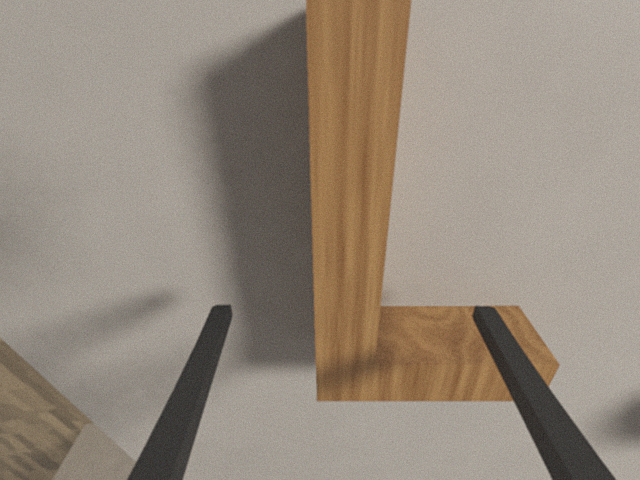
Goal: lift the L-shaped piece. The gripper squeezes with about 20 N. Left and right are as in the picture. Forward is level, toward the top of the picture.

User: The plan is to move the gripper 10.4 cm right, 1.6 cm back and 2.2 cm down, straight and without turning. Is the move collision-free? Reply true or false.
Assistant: false
